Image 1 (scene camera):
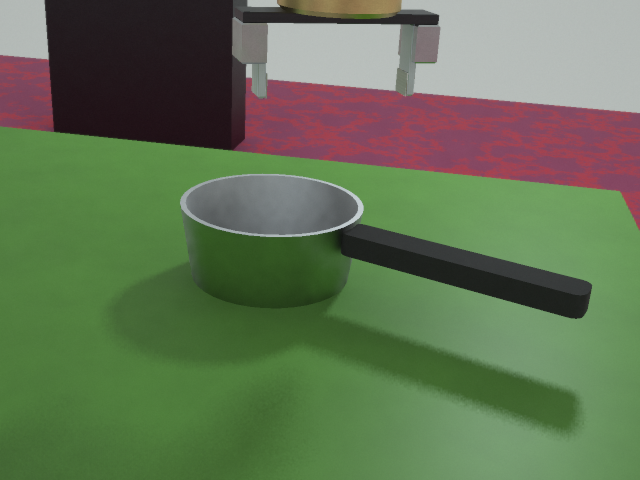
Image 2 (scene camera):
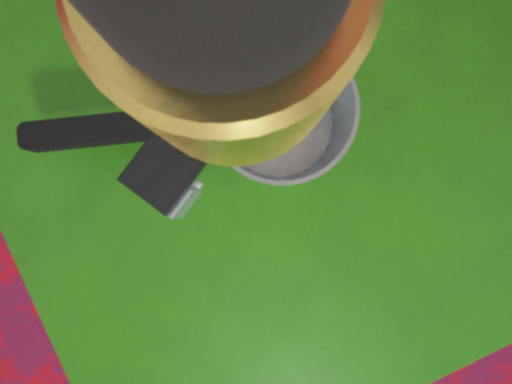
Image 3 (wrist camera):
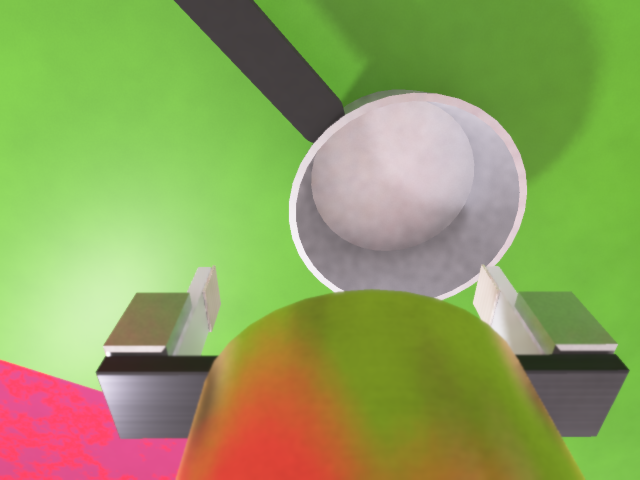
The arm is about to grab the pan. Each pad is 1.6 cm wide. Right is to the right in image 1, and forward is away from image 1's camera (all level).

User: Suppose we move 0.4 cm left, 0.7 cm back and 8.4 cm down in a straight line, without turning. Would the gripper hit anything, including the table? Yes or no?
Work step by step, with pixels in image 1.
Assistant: Path of the gripper's tip: (333, 94) to (319, 225)
Height above the table: 12.1 cm to 3.7 cm
Nothing is in the way.
Answer: No
